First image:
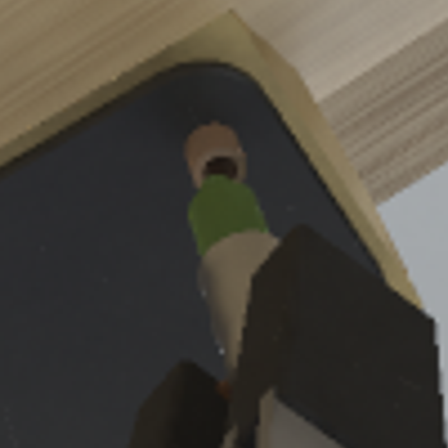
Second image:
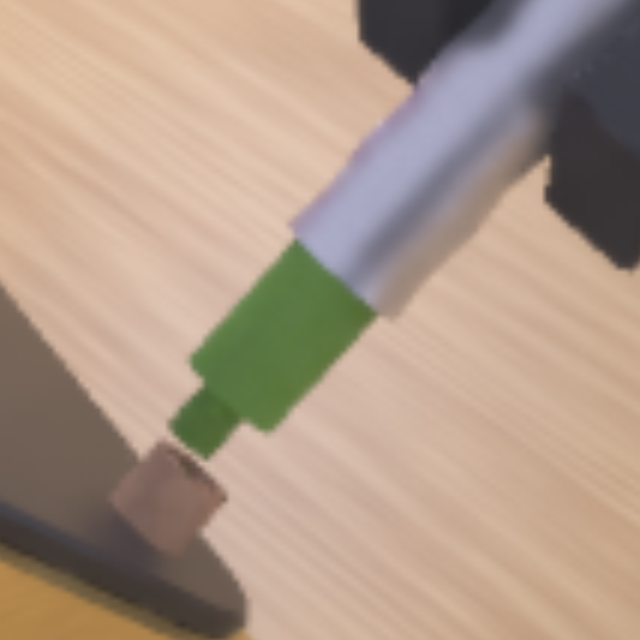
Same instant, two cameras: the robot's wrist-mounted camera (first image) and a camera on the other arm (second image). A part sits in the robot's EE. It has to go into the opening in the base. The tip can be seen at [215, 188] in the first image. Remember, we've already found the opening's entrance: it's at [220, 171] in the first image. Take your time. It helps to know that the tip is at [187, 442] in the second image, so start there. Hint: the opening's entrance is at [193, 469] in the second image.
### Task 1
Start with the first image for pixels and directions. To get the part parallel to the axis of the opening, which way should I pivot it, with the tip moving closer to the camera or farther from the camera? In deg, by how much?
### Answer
closer, 0.2 degrees
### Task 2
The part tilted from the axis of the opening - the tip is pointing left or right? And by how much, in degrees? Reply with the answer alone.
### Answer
left, 0.3 degrees
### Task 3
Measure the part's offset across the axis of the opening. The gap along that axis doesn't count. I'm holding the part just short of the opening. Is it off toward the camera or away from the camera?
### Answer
It's off away from the camera.
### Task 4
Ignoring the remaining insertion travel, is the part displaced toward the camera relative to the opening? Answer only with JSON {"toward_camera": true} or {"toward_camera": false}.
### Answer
{"toward_camera": false}
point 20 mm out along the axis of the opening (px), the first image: [252, 264]
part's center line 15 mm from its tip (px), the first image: [239, 257]
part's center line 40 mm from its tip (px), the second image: [546, 46]
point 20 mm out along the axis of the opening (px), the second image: [367, 277]
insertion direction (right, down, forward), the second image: [-0.65, 0.72, 0.24]
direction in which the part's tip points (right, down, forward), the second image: [-0.65, 0.72, 0.24]
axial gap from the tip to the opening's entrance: 1.3 mm
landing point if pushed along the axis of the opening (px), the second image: [176, 454]
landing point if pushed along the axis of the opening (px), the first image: [213, 182]
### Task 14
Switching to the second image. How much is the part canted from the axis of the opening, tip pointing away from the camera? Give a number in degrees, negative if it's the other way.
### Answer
+0.1
